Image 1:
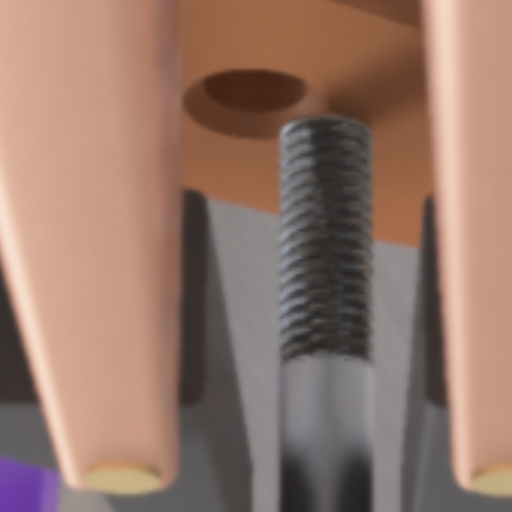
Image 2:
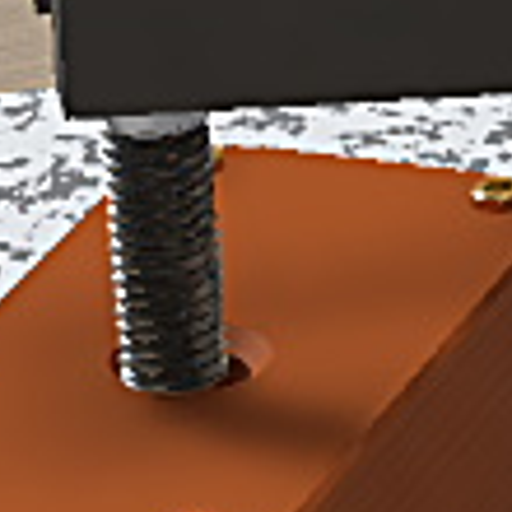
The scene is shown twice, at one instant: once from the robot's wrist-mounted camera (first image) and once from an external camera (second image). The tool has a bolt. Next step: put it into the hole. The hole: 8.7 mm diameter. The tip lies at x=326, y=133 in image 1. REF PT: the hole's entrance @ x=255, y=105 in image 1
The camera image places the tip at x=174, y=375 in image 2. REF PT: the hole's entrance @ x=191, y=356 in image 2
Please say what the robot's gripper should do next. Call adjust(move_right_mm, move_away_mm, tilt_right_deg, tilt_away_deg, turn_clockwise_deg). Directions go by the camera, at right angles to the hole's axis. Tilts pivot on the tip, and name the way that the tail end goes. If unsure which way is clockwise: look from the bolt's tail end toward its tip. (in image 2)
adjust(1.3, 6.0, 0, 0, 0)
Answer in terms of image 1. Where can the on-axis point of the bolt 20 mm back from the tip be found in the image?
x=326, y=362
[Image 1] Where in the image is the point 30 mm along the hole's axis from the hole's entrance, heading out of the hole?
x=252, y=457
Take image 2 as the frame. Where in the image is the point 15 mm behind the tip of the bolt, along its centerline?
x=159, y=187
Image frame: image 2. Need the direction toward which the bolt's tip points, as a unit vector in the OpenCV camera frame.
[0.03, 0.87, 0.50]
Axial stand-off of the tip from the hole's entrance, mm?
1.4 mm
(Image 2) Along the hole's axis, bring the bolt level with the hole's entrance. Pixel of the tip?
x=175, y=393
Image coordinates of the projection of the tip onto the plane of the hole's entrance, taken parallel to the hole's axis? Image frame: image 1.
x=326, y=117
